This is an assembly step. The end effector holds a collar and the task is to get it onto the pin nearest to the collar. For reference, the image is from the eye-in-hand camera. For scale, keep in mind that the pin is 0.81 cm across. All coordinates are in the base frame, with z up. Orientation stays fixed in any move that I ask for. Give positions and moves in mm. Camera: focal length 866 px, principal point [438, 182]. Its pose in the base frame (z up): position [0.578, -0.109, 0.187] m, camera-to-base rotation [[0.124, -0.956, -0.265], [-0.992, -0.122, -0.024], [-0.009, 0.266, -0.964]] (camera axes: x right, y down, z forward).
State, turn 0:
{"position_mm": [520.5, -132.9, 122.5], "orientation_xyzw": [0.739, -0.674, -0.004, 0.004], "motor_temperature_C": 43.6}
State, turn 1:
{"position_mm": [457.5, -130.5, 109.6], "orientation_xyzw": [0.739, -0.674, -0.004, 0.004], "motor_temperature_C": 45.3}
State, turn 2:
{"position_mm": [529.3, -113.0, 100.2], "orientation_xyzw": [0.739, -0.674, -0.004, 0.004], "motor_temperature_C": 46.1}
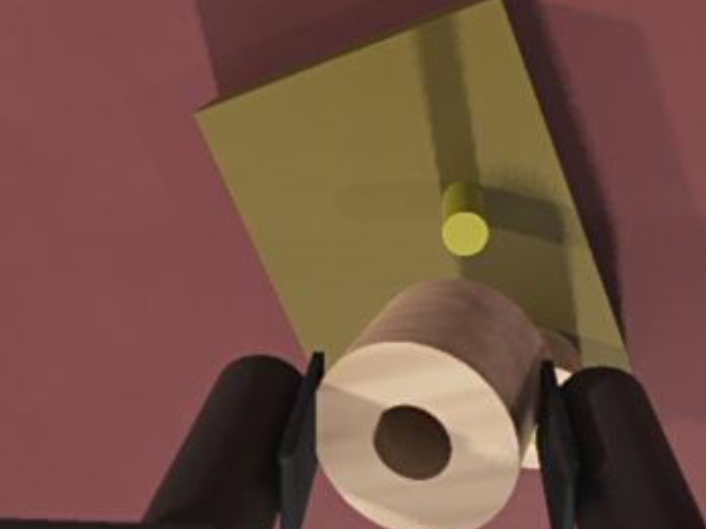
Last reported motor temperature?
46.1 C
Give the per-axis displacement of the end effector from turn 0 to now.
[8.8, 19.9, -22.3]
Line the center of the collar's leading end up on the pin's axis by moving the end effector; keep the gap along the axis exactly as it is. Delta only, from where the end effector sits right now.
[-0.8, -2.0, 0.0]
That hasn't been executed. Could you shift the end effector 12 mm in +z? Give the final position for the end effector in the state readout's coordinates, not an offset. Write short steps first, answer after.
Now at [529.3, -113.0, 100.2]
Move by [0.0, 0.0, 12.0]
x: 529.3 + 0.0 = 529.3
y: -113.0 + 0.0 = -113.0
z: 100.2 + 12.0 = 112.2
Answer: [529.3, -113.0, 112.2]
